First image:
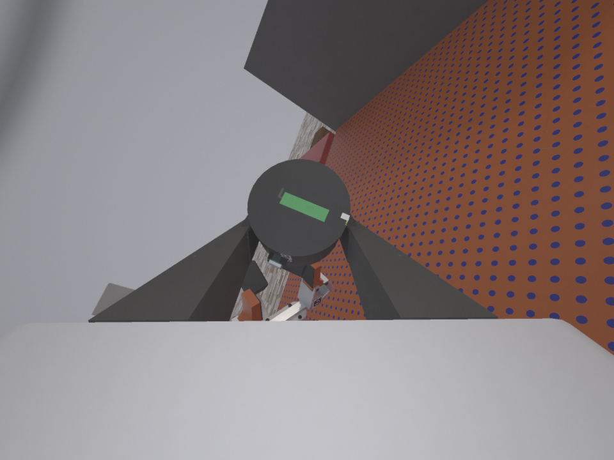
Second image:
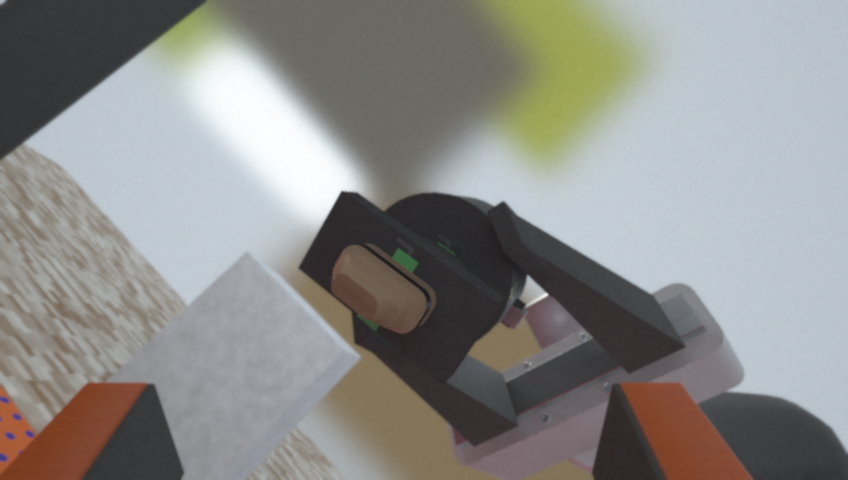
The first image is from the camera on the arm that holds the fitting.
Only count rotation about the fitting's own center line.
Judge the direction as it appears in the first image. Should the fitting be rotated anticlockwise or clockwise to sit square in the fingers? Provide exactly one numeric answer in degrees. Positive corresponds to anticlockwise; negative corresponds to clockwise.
24

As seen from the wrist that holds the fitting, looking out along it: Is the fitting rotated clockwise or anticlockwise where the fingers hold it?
Clockwise

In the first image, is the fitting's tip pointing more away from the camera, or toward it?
Away

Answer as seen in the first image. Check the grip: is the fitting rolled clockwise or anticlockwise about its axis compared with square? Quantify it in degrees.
Clockwise, 24°

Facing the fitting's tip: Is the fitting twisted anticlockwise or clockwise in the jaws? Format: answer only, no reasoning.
Anticlockwise
